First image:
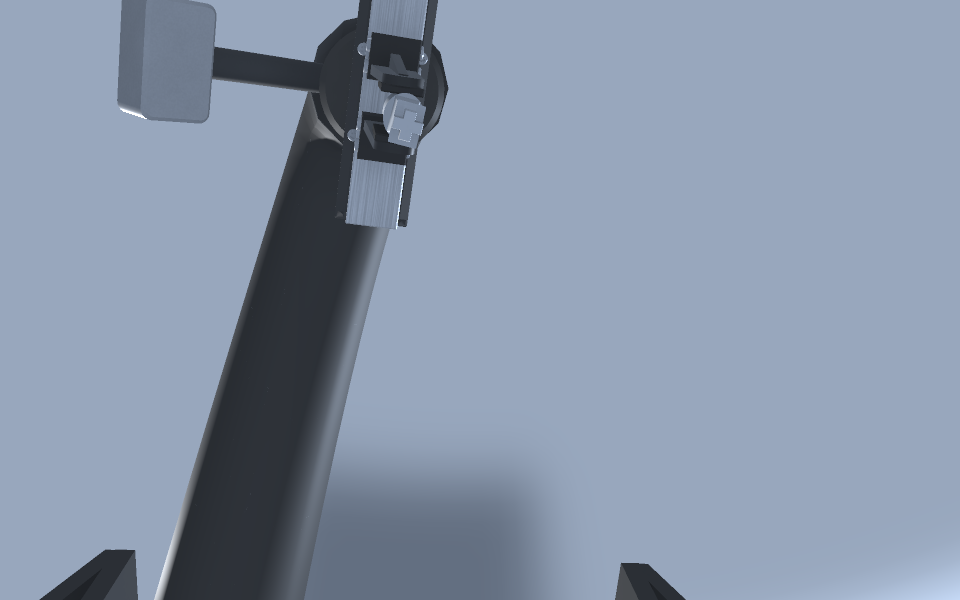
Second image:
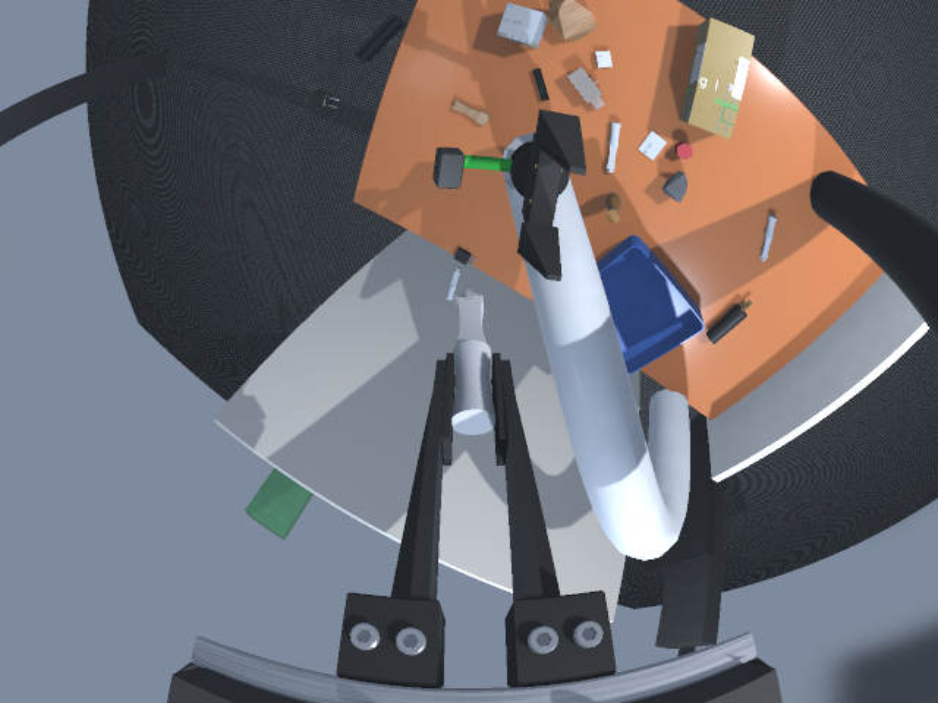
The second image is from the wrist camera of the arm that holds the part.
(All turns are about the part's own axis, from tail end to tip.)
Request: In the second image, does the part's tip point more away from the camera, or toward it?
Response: Away
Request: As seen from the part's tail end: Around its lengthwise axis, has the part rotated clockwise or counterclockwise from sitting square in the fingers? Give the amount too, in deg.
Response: Counterclockwise, 6°
